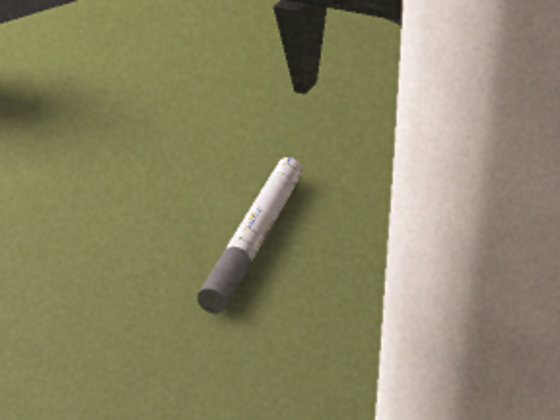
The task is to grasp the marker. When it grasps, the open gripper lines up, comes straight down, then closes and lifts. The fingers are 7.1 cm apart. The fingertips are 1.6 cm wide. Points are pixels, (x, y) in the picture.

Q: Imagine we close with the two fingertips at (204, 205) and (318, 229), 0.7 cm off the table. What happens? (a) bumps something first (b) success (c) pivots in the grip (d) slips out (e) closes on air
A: b
